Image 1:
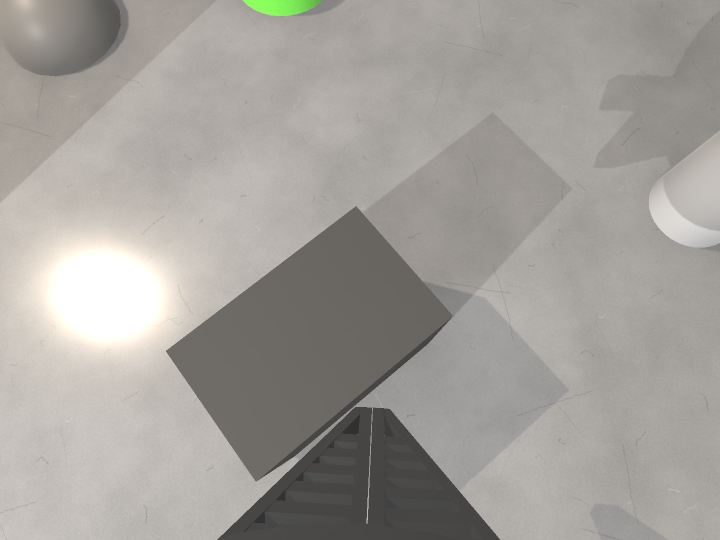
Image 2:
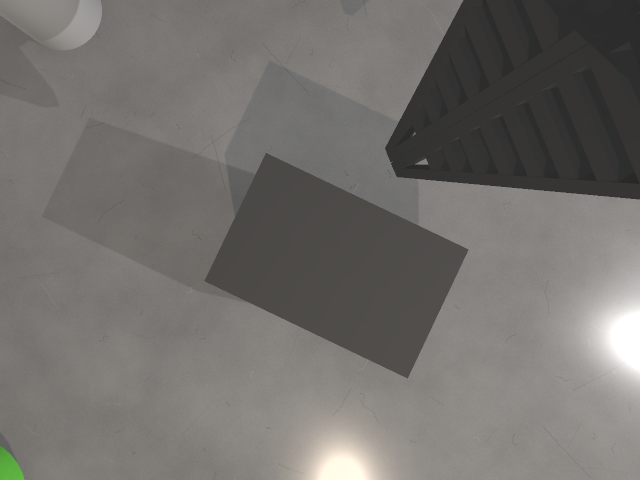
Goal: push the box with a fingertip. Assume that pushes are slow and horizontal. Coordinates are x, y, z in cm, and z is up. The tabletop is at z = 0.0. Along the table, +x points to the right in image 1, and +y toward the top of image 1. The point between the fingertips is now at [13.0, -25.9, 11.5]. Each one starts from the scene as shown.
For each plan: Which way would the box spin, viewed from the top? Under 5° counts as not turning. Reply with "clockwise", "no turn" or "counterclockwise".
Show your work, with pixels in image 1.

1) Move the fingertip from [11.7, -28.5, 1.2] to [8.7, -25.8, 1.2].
Center of mass: [321, 346]
Path: [340, 473] to [275, 410]
Looking along the push, its line passes 3.4 cm left of the center of mass.
Pushing on the left turns it clockwise.
Answer: clockwise

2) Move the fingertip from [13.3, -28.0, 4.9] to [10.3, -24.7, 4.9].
Center of mass: [321, 346]
Path: [379, 472] to [300, 380]
Looking along the push, its line passes 1.4 cm left of the center of mass.
Pushing on the left turns it clockwise.
Answer: clockwise

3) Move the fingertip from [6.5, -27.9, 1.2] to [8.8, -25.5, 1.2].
Center of mass: [321, 346]
Path: [223, 458] to [279, 401]
The line of the push goes through the center of mass.
That leaves almost no lever to turn it.
Answer: no turn

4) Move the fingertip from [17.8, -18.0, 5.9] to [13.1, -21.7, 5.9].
Center of mass: [321, 346]
Path: [491, 204] to [373, 295]
The line of the push goes through the center of mass.
That leaves almost no lever to turn it.
Answer: no turn
